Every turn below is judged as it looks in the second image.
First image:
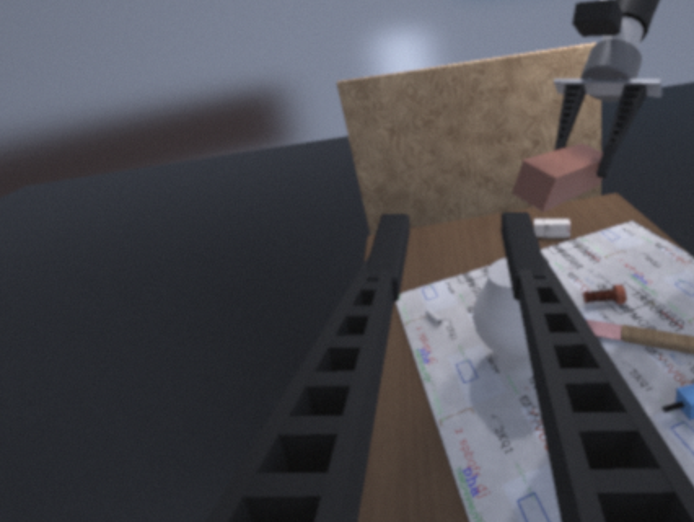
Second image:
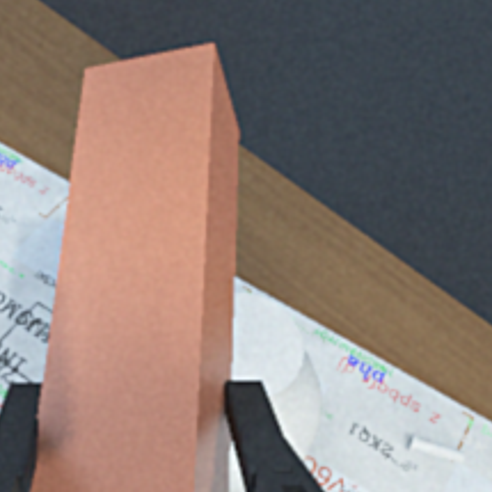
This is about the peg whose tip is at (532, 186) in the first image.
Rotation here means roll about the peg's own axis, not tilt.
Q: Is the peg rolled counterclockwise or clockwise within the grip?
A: counterclockwise
